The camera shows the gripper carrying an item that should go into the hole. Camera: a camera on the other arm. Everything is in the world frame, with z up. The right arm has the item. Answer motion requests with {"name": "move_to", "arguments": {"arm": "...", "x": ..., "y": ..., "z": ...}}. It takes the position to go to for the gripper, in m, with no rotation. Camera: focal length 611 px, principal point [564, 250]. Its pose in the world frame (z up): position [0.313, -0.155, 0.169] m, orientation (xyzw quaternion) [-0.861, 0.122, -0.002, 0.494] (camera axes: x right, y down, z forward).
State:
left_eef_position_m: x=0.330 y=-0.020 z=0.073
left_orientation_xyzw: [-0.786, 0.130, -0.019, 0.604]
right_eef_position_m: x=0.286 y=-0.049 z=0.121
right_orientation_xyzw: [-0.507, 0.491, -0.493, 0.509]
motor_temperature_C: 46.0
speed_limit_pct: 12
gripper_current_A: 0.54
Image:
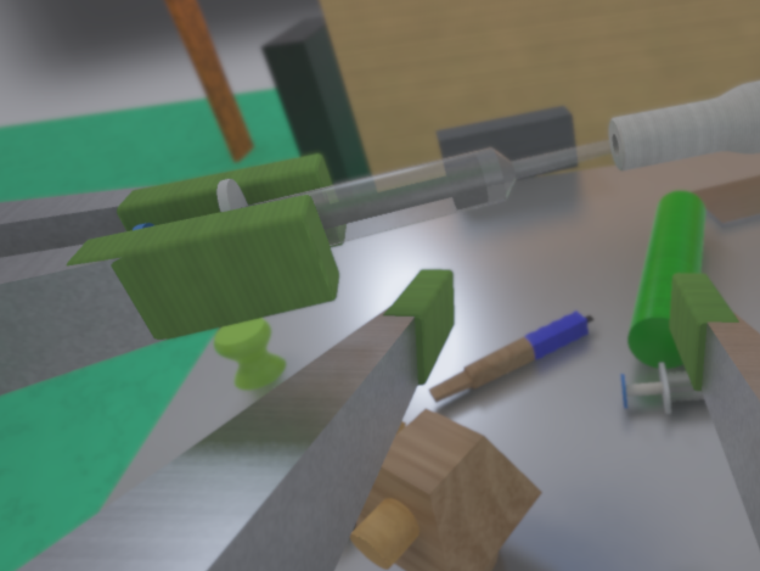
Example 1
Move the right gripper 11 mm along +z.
{"name": "move_to", "arguments": {"arm": "right", "x": 0.286, "y": -0.049, "z": 0.132}}
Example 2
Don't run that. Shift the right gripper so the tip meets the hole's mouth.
{"name": "move_to", "arguments": {"arm": "right", "x": 0.287, "y": -0.049, "z": 0.121}}
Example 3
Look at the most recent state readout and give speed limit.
12%
